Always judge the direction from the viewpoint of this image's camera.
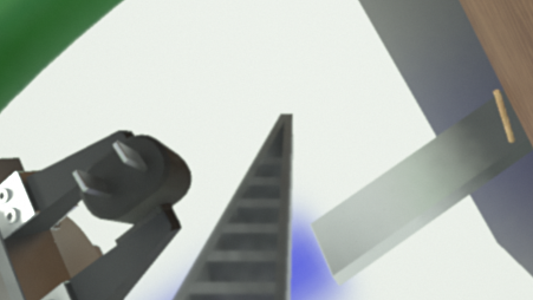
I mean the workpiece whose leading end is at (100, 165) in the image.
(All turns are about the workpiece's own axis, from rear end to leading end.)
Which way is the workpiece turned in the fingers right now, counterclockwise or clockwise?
Counterclockwise
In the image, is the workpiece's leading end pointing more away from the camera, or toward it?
Toward
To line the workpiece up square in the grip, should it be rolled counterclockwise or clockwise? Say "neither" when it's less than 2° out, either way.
Clockwise
